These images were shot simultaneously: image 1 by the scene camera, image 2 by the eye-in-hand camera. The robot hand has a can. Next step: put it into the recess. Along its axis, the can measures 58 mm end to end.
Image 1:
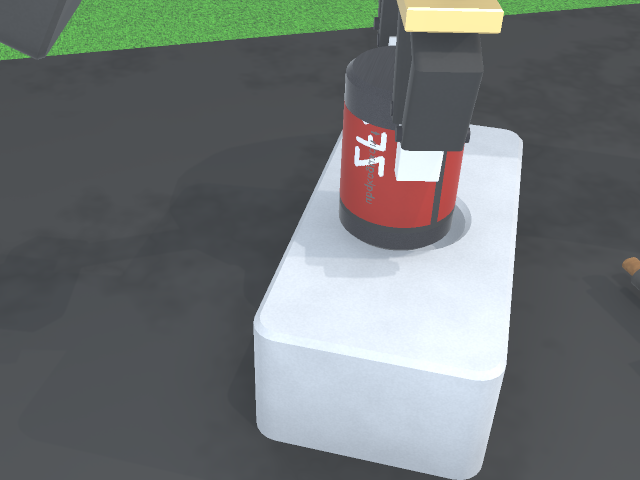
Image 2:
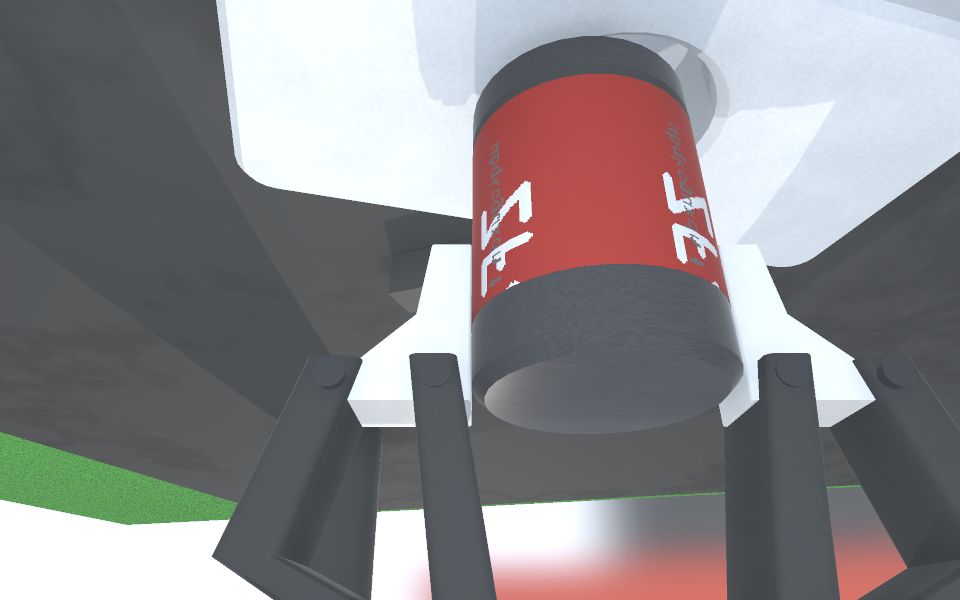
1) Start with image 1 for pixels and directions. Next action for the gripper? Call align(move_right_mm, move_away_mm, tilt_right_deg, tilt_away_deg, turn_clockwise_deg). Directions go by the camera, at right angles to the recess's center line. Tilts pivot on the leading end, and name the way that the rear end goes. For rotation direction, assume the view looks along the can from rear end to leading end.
align(4.4, 8.8, 0, 0, 0)
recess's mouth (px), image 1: (407, 212)
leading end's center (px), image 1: (394, 219)
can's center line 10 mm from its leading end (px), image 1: (397, 196)
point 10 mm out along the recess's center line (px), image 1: (410, 189)
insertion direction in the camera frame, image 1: [-0.03, 0.80, 0.60]
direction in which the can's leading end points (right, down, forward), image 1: [-0.03, 0.80, 0.60]
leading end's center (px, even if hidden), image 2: (575, 116)
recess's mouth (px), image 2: (609, 128)
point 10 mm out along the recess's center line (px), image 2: (614, 166)
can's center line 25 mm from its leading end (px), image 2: (586, 220)
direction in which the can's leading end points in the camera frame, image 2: [0.00, -0.88, 0.48]
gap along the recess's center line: 2.3 mm
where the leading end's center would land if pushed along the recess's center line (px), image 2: (575, 107)
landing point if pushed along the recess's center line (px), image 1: (394, 225)
